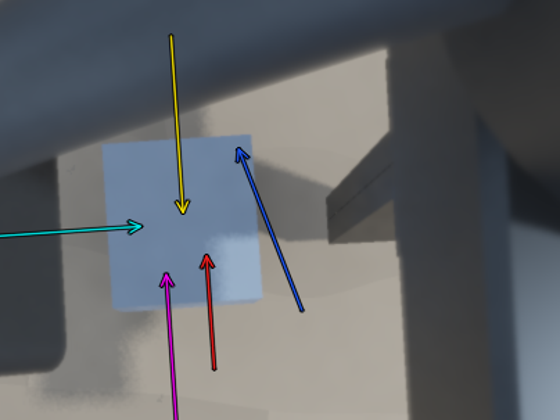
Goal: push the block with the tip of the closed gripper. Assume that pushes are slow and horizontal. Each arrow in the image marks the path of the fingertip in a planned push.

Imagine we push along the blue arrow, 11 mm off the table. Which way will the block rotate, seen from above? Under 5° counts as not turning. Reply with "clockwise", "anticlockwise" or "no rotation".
anticlockwise

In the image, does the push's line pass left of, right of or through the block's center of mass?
Right of it

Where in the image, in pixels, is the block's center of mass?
(182, 228)

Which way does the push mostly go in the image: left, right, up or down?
up
